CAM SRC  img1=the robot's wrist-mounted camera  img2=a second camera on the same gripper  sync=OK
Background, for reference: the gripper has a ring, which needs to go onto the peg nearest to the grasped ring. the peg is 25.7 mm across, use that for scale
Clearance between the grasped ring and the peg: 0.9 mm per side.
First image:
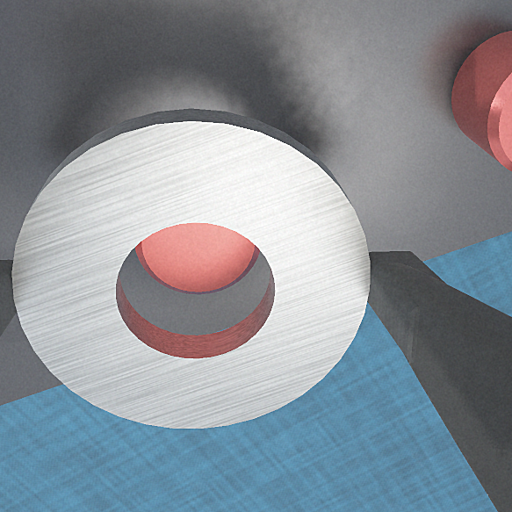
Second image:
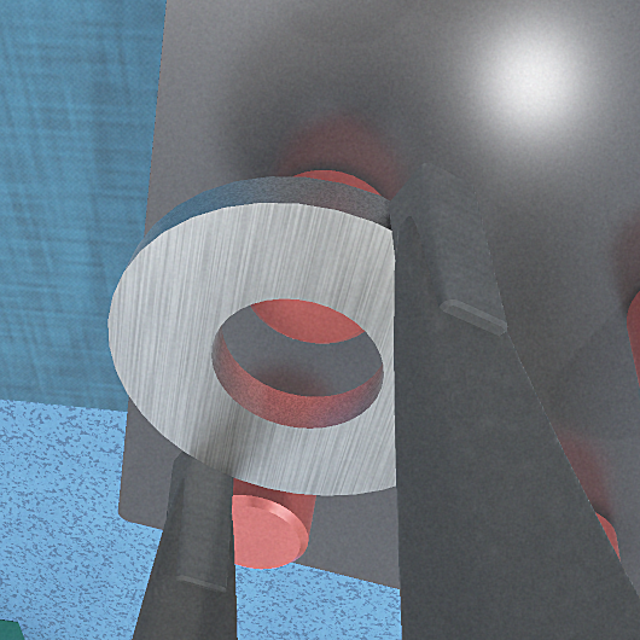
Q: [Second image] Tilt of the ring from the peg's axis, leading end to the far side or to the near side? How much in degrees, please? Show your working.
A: Leading end at (303, 336)
10 mm back along its center line: (293, 378)
If it were straight, that would be at (293, 378)
The difference has a component of 0.0 px to the near side
At about 4.62 px/mm, that's 0.0 / 4.62 = 0.0 mm
Its tail end leans asin(0.0 / 10) = 0° that way
Answer: 0 deg
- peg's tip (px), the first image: (198, 243)
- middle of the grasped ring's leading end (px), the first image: (195, 273)
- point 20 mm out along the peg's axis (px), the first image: (200, 296)
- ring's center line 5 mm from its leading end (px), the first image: (196, 287)
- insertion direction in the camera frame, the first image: [-0.10, -0.46, 0.88]
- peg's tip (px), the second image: (312, 294)
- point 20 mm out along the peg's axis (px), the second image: (293, 373)
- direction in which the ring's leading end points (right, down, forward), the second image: [0.15, -0.58, 0.80]
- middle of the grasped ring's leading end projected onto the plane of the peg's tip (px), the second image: (314, 291)
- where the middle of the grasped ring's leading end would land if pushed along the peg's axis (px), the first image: (195, 243)
